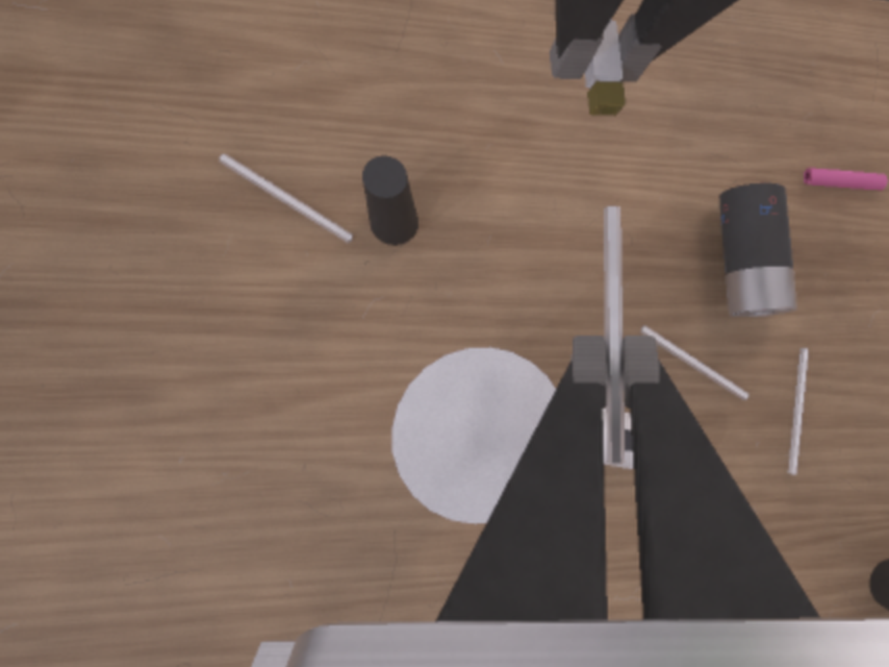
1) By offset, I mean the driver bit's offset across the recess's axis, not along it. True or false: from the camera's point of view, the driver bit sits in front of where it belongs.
False
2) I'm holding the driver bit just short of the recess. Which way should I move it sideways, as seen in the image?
Right.
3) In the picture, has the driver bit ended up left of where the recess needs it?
Yes
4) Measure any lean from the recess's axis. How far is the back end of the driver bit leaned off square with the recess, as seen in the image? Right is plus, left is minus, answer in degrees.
-5°
